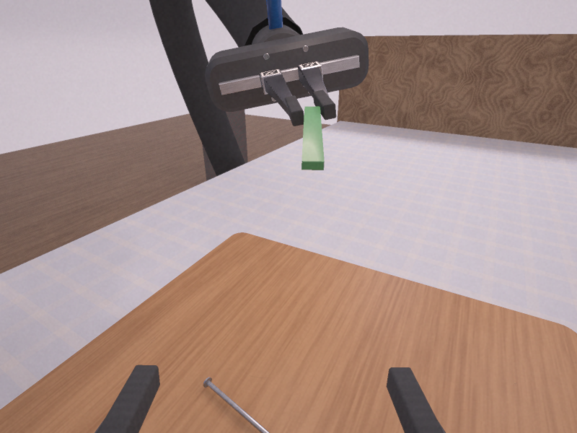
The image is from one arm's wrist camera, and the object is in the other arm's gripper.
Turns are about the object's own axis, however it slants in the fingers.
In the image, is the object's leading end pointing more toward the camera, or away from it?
Toward

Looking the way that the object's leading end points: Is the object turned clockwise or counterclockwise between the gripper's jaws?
Counterclockwise

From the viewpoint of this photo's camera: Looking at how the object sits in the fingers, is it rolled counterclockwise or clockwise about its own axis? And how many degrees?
Clockwise, 9°
